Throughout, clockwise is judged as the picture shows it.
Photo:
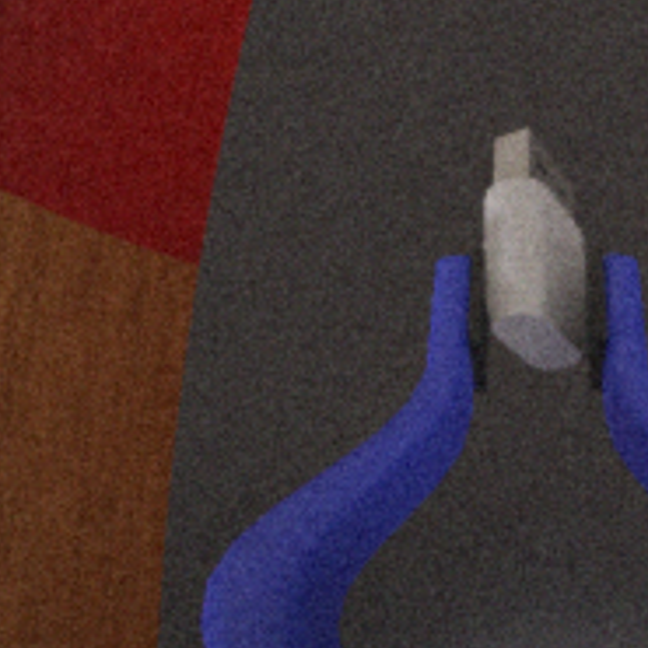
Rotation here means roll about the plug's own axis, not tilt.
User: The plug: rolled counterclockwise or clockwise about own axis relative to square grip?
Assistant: counterclockwise

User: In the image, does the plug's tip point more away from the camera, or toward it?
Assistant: away
